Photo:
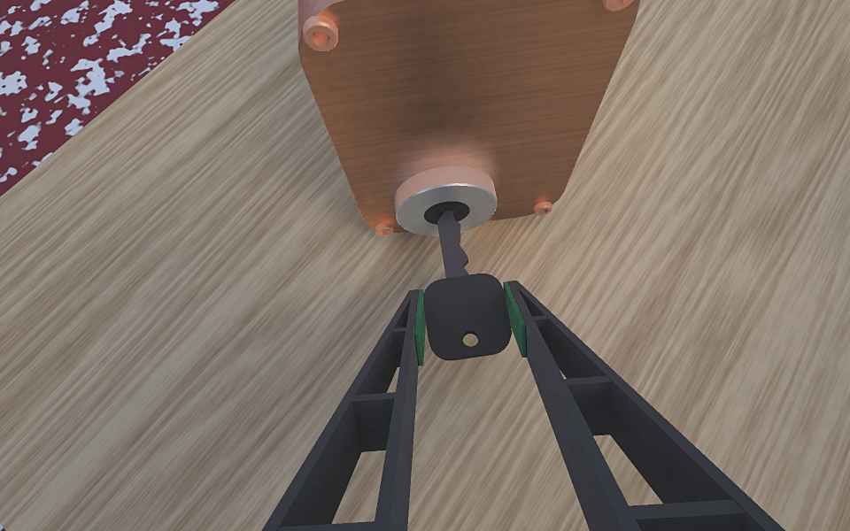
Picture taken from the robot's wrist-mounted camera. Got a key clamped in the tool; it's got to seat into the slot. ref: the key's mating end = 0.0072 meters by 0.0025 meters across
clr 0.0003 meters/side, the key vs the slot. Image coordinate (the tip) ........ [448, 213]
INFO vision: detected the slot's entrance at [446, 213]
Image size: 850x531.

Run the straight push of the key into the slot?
Yes. It's lined up and straight, so push it straight in.
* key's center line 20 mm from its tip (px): [459, 278]
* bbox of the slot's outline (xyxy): [432, 208, 460, 217]
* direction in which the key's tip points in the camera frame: [-0.13, -0.91, 0.39]
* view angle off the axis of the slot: 61°
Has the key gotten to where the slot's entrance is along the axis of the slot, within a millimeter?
yes
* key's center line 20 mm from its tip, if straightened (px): [458, 278]
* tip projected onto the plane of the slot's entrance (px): [448, 212]
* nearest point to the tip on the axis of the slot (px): [446, 213]
